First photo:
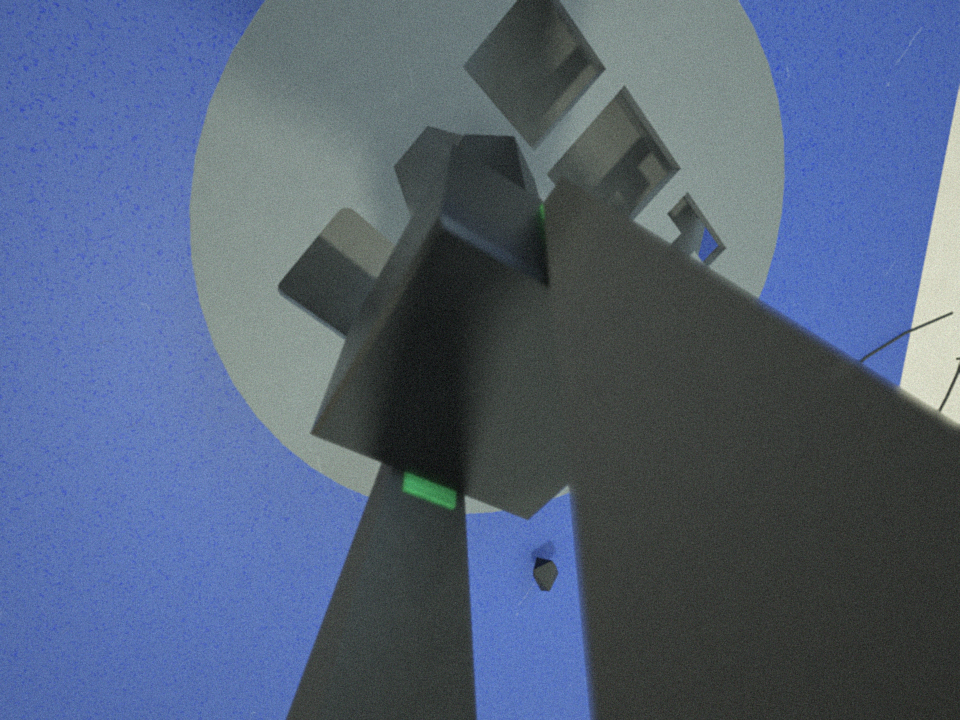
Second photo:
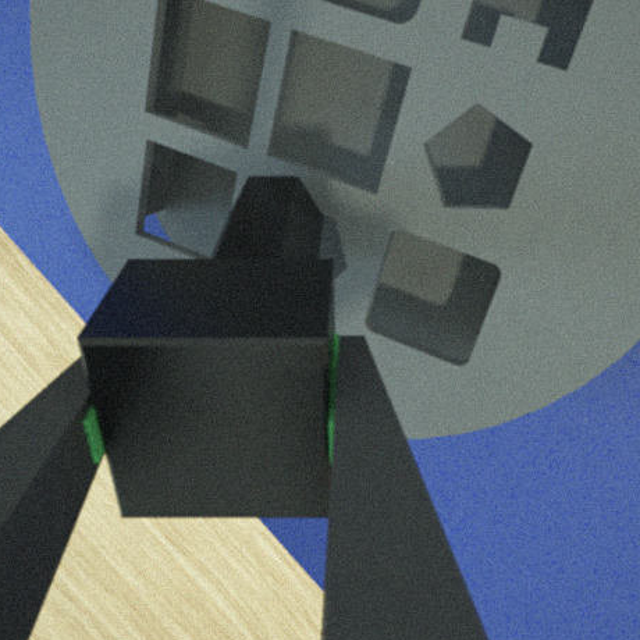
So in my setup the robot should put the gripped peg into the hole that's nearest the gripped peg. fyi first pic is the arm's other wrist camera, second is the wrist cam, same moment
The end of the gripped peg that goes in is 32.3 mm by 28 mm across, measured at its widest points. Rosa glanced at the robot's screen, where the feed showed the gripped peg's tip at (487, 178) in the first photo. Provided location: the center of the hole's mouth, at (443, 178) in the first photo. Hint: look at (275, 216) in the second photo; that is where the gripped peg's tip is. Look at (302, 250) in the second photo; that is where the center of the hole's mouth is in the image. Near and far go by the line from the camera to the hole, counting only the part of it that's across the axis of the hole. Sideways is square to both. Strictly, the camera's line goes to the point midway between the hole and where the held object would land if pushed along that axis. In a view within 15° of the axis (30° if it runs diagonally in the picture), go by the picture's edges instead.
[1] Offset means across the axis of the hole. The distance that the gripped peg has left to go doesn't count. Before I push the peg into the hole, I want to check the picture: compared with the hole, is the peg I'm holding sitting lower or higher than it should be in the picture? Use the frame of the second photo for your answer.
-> higher
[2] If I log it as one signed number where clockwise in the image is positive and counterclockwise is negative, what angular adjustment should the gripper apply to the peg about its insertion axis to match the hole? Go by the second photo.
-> 14°
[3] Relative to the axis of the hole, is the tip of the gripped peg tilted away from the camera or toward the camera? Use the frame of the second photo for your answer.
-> away
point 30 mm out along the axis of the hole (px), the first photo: (466, 188)
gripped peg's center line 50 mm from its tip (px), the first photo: (489, 238)
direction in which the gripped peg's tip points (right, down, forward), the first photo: [0.00, -0.60, 0.80]
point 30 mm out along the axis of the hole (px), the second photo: (264, 275)
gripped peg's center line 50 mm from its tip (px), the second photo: (256, 285)
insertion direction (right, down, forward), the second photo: [0.32, -0.36, 0.88]
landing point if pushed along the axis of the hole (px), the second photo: (282, 213)
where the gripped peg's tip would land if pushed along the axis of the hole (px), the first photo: (483, 177)
